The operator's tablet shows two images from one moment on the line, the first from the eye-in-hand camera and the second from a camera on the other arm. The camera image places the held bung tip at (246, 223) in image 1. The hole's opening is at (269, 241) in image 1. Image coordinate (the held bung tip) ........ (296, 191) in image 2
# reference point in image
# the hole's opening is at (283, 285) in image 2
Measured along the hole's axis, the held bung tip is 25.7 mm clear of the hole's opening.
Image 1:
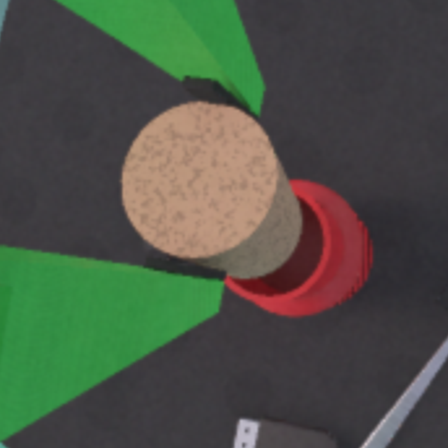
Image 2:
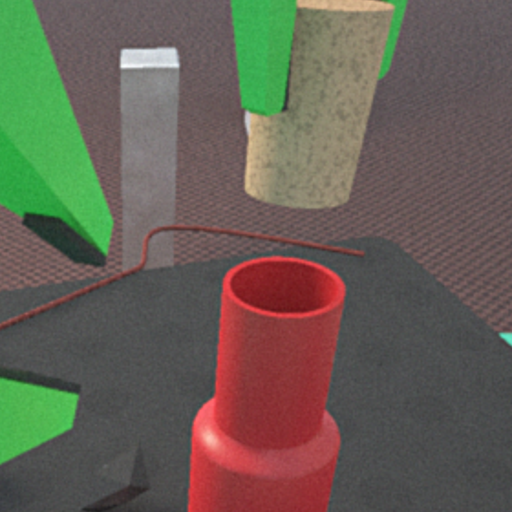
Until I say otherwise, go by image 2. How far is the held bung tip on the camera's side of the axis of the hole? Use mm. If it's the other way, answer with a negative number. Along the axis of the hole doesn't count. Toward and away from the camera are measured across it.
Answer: -4
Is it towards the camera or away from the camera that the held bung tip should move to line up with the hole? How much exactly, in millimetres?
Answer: towards, 4 mm
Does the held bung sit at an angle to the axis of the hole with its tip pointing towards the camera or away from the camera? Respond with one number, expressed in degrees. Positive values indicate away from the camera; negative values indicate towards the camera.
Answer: -7.4
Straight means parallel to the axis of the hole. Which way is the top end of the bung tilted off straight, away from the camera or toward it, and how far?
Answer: Away from the camera, 7.4 degrees
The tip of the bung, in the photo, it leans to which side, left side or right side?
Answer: left
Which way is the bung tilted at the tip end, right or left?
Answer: Left
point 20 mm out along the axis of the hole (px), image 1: (256, 238)
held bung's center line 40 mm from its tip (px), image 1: (203, 183)
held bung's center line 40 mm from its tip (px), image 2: (323, 23)
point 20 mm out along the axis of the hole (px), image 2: (292, 218)
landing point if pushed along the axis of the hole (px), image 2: (285, 279)
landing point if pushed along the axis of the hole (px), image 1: (264, 228)
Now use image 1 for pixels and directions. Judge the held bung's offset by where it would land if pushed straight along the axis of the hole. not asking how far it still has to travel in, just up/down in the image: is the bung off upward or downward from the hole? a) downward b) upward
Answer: b
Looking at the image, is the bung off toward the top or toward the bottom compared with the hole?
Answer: It's off toward the top of the image.
